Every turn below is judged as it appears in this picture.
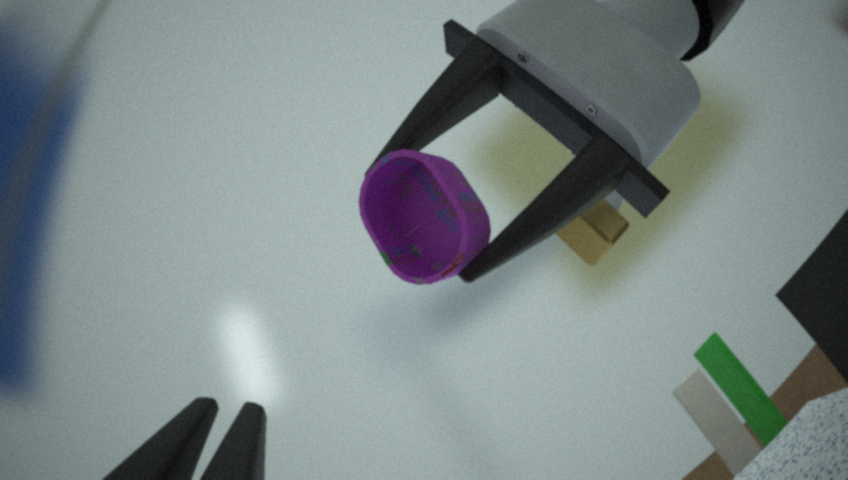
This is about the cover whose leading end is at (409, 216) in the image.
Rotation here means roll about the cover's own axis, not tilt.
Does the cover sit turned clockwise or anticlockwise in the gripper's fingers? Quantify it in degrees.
Clockwise, 13.1 degrees
